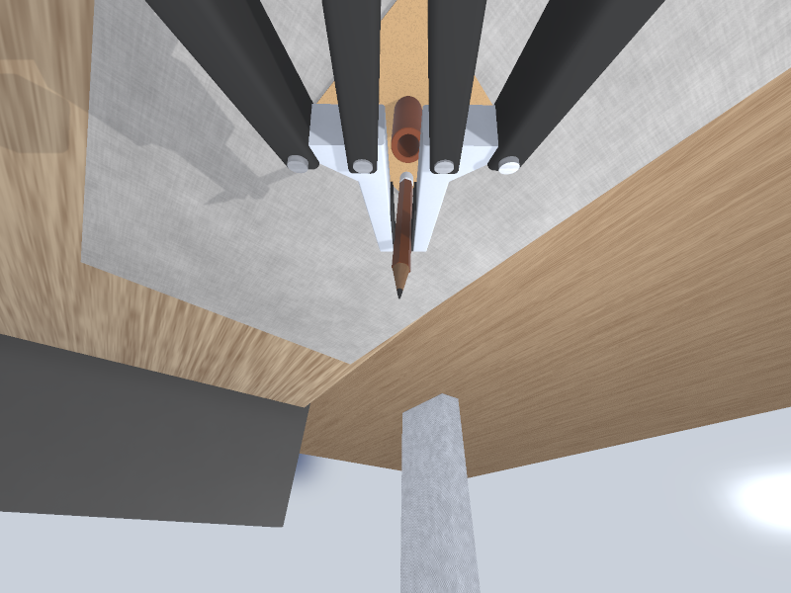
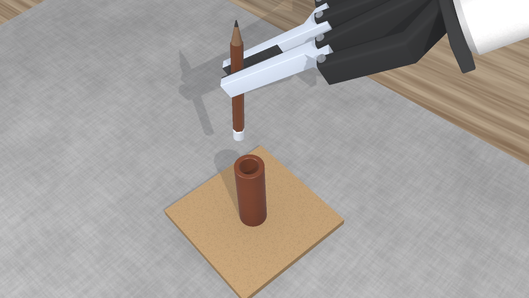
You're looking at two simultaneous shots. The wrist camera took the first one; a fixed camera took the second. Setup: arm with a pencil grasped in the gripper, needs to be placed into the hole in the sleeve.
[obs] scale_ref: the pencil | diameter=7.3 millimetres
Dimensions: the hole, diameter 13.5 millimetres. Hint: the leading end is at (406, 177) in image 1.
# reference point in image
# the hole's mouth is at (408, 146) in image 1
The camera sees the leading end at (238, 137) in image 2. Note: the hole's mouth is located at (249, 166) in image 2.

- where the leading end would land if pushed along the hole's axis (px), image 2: (241, 165)
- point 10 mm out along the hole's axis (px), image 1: (408, 153)
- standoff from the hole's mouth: 28.6 mm

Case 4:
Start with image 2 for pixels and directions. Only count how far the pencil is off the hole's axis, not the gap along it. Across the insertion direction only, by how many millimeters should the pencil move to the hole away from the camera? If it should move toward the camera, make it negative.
-1.4 mm
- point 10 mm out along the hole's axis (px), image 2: (248, 156)

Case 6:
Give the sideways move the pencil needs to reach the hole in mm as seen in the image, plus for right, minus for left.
+5.0 mm

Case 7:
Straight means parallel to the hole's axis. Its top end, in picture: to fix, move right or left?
left

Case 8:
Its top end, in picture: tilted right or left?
right
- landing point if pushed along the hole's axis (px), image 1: (406, 154)
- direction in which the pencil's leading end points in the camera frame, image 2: [-0.02, 0.65, 0.76]
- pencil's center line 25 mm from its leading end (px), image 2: (238, 110)
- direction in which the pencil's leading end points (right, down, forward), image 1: [0.03, -0.71, 0.71]
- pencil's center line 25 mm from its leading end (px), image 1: (405, 199)

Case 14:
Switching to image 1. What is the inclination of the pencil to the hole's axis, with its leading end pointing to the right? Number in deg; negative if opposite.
1.4
